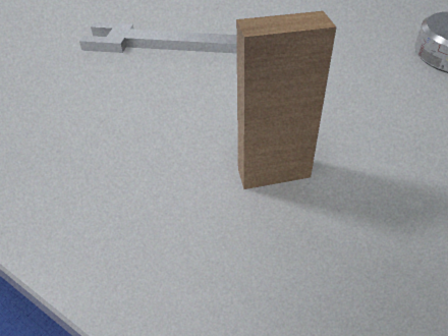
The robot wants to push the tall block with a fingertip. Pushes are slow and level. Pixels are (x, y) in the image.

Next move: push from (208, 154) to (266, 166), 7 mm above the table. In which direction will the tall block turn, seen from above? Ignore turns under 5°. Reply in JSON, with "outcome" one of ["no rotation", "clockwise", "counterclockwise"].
{"outcome": "counterclockwise"}
